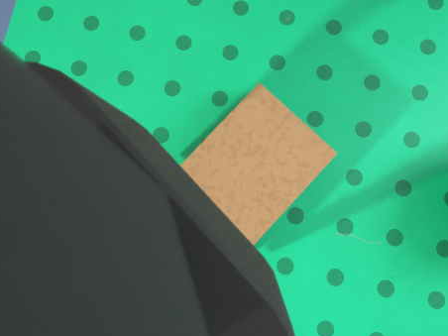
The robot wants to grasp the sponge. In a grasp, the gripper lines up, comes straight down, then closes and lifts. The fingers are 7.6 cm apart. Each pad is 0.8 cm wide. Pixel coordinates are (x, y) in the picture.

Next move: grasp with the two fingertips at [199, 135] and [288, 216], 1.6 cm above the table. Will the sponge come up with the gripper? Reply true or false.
true
